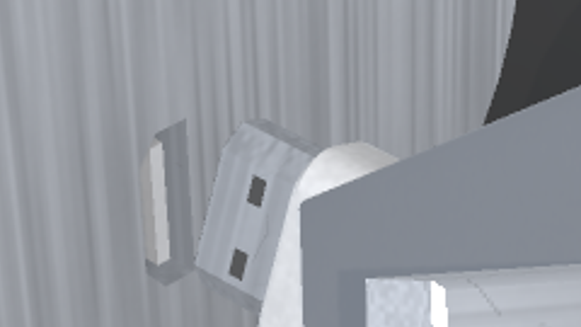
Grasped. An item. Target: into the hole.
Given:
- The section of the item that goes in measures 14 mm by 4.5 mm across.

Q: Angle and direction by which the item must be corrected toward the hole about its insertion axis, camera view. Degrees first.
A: 21° counterclockwise
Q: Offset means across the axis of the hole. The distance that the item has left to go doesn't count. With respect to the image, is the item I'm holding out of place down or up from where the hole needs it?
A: up
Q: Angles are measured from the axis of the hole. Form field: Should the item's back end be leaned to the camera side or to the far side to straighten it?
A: The back end should be leaned 6° to the camera side.
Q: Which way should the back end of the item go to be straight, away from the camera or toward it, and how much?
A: Toward the camera, 6 degrees.
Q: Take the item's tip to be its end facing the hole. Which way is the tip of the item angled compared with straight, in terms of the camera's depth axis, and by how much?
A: Toward the camera, 6°
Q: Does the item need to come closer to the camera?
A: No.
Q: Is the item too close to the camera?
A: Yes.
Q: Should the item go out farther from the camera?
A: Yes
